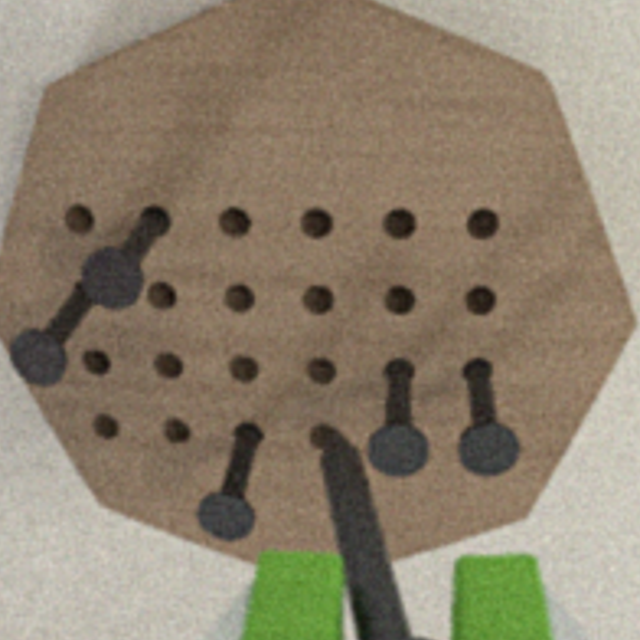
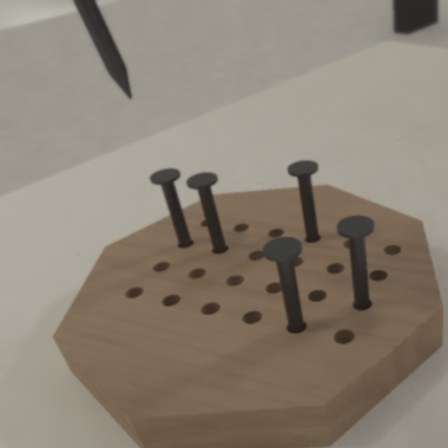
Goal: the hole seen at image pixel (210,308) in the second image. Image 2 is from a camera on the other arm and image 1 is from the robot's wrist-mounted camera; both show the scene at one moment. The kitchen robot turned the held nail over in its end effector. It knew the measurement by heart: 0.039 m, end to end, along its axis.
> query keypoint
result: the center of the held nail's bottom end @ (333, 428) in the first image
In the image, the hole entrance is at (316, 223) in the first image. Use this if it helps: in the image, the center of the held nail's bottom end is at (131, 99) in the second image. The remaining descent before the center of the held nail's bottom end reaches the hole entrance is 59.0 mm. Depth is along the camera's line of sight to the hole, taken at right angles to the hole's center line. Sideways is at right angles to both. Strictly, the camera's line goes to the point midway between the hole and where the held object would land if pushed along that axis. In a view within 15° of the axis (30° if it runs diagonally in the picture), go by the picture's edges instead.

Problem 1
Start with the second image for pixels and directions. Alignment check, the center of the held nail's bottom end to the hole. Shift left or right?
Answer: Right
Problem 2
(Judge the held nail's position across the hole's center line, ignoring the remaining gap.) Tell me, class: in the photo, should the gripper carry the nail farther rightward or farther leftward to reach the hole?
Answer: It should carry it farther rightward.
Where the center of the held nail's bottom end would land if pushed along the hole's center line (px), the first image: (358, 237)
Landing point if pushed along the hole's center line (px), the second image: (194, 299)
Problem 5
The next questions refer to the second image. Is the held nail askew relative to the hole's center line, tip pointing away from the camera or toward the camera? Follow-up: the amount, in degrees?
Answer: Toward, 7°
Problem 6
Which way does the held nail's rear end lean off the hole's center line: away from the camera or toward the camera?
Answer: Away
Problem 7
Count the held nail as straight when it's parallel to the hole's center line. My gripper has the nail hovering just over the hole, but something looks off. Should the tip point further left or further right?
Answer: Further left.
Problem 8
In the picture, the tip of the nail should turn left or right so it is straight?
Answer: left
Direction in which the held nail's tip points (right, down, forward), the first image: [-0.18, -0.22, 0.96]
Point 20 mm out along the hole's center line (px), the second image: (193, 250)
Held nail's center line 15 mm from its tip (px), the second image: (98, 30)
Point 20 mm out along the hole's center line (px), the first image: (303, 270)
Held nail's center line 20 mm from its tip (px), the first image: (360, 541)
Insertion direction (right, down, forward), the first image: [0.00, -0.24, 0.97]
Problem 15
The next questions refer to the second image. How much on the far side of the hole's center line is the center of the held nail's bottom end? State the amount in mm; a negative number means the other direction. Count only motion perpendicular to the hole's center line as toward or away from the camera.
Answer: 6.4
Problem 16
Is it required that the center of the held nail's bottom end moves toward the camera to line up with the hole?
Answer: Yes
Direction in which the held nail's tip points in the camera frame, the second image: [0.27, 0.80, 0.53]
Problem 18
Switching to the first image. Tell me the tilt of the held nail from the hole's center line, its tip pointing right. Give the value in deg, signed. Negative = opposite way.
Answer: -10
